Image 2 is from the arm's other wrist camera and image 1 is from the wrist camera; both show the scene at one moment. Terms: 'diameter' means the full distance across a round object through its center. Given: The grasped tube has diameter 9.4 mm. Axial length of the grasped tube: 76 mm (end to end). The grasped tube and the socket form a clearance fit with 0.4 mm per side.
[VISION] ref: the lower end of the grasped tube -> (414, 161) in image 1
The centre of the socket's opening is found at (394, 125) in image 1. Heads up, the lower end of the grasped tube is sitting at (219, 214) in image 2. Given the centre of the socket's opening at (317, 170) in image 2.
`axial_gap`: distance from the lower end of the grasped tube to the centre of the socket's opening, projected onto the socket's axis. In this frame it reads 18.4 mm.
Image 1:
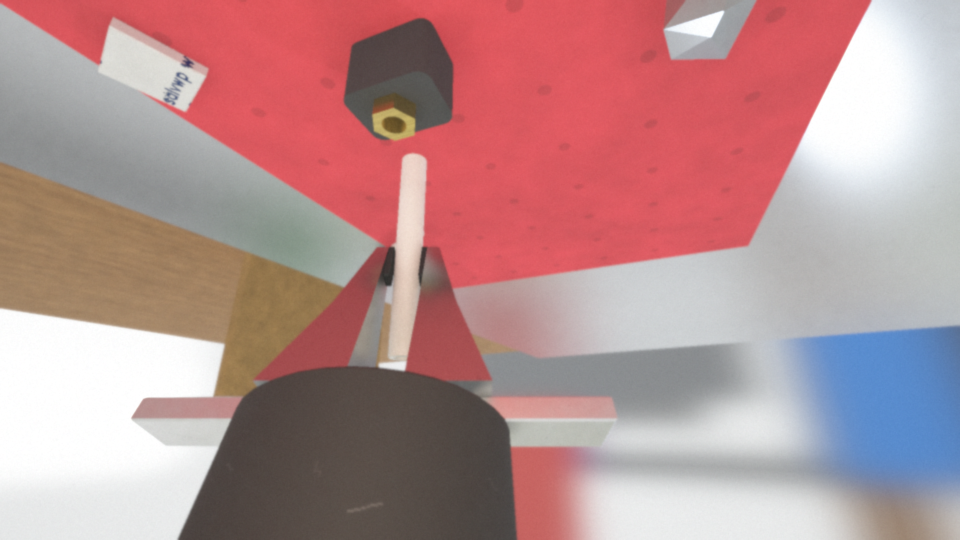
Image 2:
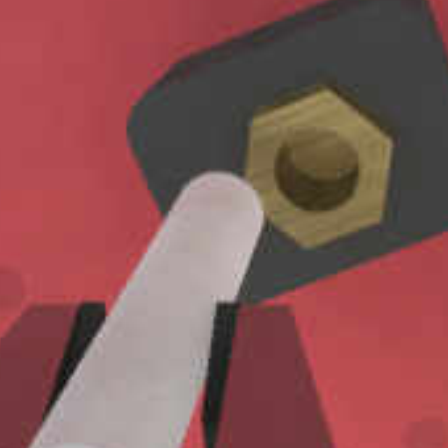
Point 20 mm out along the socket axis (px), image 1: (390, 166)
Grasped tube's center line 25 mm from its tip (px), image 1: (411, 217)
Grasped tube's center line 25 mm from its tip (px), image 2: (187, 282)
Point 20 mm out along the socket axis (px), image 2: (305, 209)
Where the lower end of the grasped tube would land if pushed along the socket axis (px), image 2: (238, 178)
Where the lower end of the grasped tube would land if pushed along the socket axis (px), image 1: (416, 123)

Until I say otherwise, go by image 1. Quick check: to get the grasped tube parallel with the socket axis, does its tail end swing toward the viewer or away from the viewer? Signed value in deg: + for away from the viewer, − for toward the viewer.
1

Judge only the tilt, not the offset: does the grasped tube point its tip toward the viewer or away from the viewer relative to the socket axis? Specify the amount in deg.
1° away
